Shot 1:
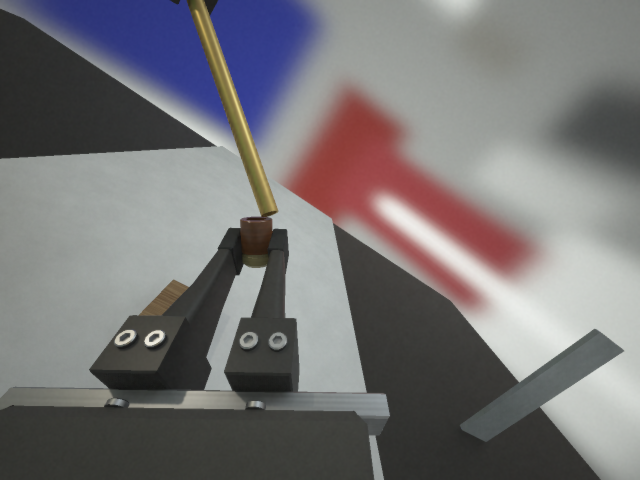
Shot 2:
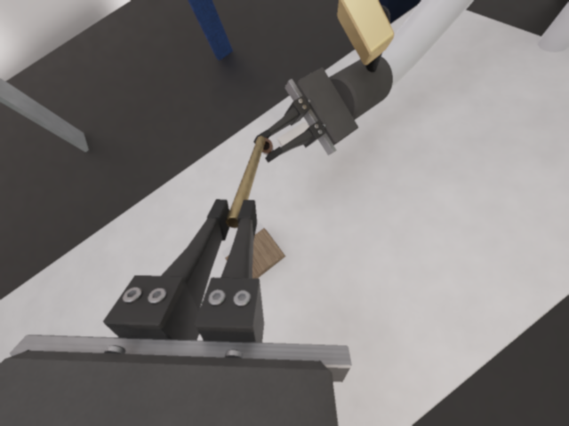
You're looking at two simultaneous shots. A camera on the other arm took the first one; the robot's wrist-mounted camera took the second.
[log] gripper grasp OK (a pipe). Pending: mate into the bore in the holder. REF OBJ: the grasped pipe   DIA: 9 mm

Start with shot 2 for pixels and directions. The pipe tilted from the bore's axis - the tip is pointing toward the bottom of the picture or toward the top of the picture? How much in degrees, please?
28° up

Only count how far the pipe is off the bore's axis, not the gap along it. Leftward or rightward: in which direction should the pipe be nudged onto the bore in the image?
Rightward

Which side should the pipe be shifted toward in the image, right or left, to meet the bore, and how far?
Right, 4.4 mm

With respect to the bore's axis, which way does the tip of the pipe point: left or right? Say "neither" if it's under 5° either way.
neither

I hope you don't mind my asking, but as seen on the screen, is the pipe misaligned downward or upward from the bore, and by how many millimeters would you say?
Upward, 5.3 mm
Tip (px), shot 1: (269, 213)
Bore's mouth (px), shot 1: (256, 218)
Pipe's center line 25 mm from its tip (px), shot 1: (254, 168)
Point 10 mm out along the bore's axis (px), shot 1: (255, 198)
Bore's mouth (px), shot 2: (265, 145)
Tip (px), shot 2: (261, 140)
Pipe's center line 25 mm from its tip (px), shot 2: (258, 148)
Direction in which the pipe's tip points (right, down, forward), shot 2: [0.03, -0.61, 0.79]
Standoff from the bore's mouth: 2.6 mm
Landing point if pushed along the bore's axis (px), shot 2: (261, 140)
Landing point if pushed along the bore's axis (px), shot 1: (270, 218)
